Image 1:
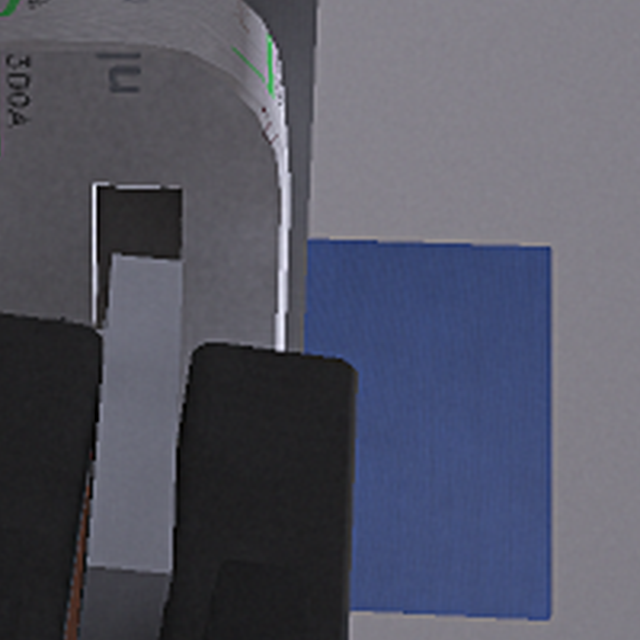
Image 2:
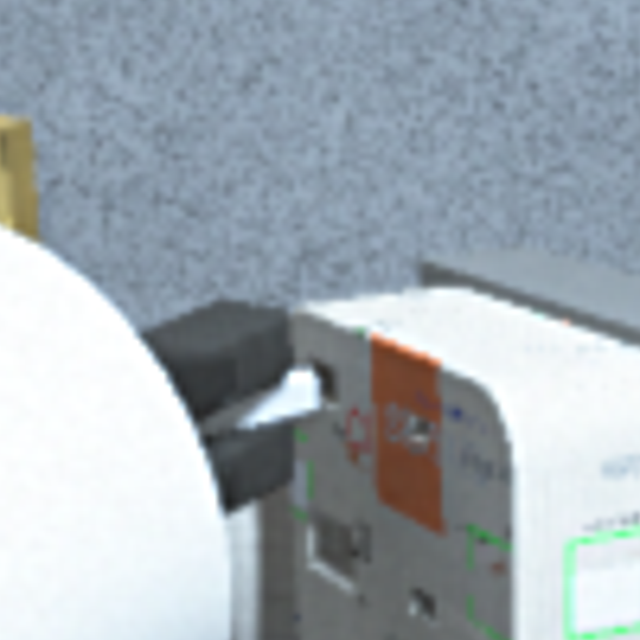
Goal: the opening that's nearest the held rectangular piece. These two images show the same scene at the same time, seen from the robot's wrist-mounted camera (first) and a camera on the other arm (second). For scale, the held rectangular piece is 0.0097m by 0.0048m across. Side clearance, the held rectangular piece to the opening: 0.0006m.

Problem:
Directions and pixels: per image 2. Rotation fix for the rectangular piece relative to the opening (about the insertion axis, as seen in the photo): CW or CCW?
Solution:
CCW
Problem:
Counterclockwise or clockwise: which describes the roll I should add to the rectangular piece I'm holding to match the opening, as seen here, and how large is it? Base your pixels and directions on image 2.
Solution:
Counterclockwise, 6°.
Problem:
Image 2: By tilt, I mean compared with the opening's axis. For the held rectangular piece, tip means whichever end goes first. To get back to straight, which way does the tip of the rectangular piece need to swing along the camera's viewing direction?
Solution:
Toward the camera
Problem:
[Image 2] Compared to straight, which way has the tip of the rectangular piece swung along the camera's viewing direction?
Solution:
Away from the camera
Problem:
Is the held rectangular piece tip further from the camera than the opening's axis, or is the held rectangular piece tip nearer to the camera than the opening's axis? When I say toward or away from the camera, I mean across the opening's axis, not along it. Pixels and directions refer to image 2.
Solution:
Nearer
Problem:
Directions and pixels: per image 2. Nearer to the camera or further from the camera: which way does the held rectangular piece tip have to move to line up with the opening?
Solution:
Further
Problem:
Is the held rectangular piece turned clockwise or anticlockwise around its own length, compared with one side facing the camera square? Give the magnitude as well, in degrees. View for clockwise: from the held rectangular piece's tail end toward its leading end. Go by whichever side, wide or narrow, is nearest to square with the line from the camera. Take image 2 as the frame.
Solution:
Can't tell exactly from this view: probably between 33 deg clockwise and 13 deg anticlockwise. A closer look or another angle would help.
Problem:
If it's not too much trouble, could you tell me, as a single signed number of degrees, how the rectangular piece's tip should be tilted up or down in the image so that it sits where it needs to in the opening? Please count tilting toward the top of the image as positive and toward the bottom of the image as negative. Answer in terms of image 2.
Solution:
-4°
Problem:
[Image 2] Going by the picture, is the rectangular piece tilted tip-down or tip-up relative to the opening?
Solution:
tip-up
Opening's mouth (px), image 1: (137, 259)
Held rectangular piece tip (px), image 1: (141, 307)
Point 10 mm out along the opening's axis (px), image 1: (127, 317)
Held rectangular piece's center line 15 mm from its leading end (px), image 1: (130, 482)
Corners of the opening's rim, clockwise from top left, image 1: (95, 186), (180, 189), (177, 330), (94, 327)
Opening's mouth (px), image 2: (322, 383)
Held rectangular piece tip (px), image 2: (293, 385)
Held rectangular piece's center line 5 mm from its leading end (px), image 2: (269, 391)
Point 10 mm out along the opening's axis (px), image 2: (261, 391)
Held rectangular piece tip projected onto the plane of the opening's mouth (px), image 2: (326, 380)
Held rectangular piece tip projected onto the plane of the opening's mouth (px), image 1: (145, 277)
